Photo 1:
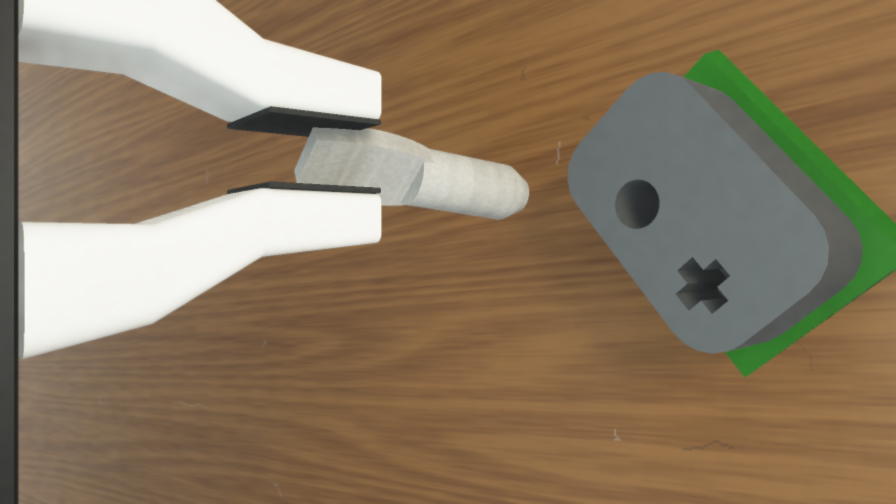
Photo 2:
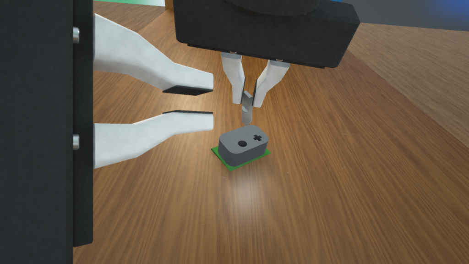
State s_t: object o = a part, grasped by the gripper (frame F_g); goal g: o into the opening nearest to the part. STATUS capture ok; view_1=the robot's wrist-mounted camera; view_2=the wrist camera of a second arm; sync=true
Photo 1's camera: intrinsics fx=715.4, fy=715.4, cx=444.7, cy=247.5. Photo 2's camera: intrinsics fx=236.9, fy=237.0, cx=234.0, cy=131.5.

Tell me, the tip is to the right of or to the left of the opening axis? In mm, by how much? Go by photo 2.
0.2 mm left
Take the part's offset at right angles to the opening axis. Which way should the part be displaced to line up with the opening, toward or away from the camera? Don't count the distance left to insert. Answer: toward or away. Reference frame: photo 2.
away
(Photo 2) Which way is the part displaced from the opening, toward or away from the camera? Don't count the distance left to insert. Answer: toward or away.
toward
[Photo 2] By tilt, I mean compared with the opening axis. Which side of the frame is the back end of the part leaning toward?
Left
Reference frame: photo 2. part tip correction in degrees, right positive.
-5.7
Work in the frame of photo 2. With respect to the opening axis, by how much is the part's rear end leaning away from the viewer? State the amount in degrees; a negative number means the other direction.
-15.0
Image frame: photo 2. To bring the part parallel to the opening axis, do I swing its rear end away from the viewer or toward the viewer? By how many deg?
15.0° away
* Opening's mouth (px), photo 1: (636, 204)
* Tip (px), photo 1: (518, 195)
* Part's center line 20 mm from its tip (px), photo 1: (425, 178)
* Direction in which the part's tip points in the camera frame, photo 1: [0.85, 0.11, 0.51]
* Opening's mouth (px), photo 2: (242, 143)
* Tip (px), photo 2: (246, 122)
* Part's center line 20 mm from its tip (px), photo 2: (247, 110)
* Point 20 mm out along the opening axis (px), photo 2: (245, 130)
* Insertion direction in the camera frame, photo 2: [-0.13, 0.75, 0.65]
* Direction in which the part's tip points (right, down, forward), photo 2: [0.02, 0.58, 0.81]
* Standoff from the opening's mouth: 34.5 mm
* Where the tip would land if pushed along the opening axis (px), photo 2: (241, 146)
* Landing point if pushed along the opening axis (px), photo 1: (616, 203)
